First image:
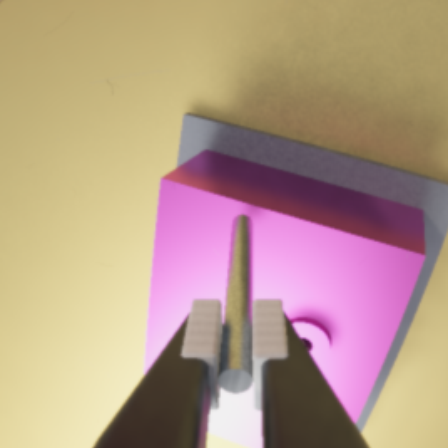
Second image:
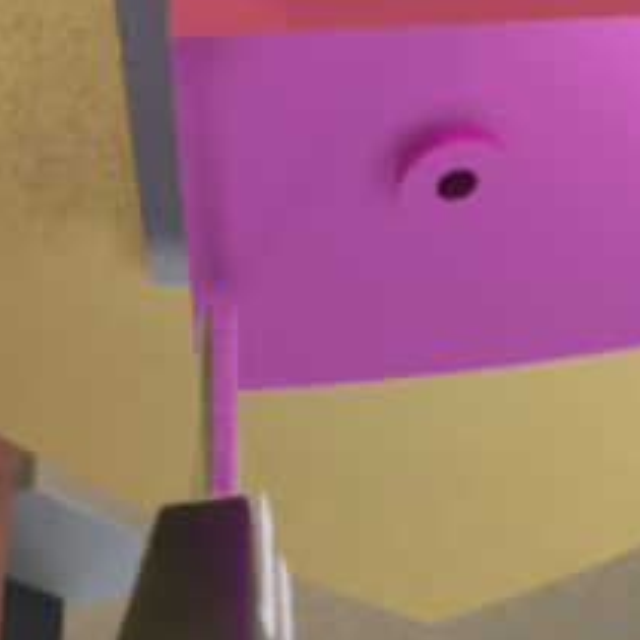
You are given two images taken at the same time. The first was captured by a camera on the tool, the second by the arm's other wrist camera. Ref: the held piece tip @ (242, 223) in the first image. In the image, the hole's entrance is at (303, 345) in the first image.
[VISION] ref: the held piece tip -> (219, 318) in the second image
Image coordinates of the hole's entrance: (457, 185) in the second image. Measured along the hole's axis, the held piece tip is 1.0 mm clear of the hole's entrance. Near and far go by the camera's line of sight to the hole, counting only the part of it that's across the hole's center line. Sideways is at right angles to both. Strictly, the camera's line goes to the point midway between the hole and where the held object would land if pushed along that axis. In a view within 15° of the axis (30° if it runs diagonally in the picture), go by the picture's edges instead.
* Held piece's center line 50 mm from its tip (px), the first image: (237, 331)
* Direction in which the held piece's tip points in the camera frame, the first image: [0.00, -0.34, 0.94]
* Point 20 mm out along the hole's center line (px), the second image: (491, 292)
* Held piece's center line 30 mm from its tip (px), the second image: (216, 446)
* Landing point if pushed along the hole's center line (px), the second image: (218, 312)
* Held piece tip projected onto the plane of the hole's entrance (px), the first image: (243, 222)

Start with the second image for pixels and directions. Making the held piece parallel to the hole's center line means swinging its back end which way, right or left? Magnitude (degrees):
Left, 1°

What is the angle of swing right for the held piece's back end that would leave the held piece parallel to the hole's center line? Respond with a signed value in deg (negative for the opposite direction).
-1

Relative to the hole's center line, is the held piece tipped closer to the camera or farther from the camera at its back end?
Closer

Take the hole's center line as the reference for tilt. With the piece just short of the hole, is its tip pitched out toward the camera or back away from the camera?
Back away from the camera

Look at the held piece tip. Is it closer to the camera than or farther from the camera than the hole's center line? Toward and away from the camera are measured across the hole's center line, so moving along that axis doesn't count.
Farther

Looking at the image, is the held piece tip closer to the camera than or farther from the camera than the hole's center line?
Farther

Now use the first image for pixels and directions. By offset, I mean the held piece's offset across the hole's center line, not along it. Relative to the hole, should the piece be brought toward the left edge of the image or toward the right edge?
It should be brought toward the right edge.

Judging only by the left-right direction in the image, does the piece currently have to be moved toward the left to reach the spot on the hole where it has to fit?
No

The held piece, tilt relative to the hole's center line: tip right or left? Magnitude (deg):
Left, 16°

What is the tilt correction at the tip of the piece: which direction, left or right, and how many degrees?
Right, 16°
